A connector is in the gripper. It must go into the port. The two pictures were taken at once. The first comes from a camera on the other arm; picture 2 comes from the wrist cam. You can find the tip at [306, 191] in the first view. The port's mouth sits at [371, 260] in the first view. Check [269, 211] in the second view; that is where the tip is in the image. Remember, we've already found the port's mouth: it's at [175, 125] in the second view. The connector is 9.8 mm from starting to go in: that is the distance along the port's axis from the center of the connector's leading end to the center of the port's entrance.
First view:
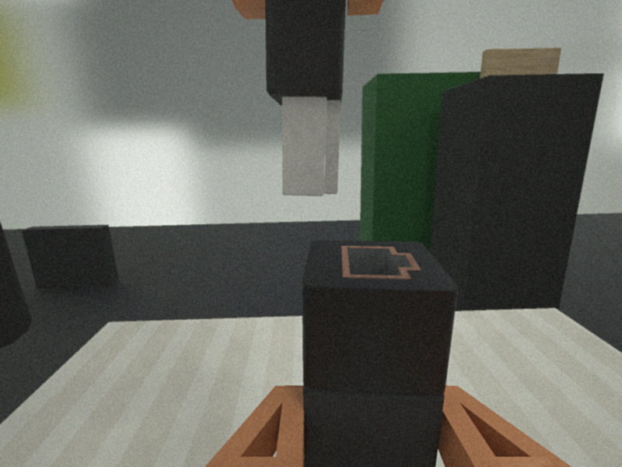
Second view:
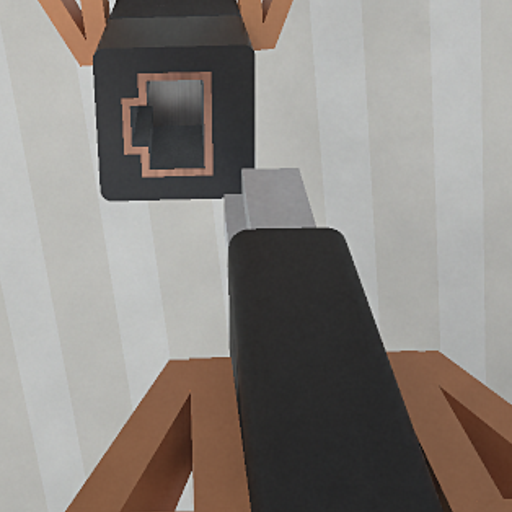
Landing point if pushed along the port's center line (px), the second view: [260, 174]
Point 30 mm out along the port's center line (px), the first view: [381, 53]

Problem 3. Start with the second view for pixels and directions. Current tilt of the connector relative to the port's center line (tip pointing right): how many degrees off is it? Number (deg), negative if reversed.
+1
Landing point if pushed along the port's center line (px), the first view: [306, 245]
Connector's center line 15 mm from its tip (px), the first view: [307, 101]

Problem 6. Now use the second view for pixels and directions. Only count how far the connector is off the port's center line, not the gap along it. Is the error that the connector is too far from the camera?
Yes

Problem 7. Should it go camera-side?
Yes.
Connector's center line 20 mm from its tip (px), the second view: [292, 327]
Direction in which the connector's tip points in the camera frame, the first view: [-0.02, 0.97, 0.23]
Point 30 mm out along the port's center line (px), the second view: [173, 253]

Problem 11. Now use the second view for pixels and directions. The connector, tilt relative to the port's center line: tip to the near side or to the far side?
Near side

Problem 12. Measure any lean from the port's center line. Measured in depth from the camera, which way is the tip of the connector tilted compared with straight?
Toward the camera
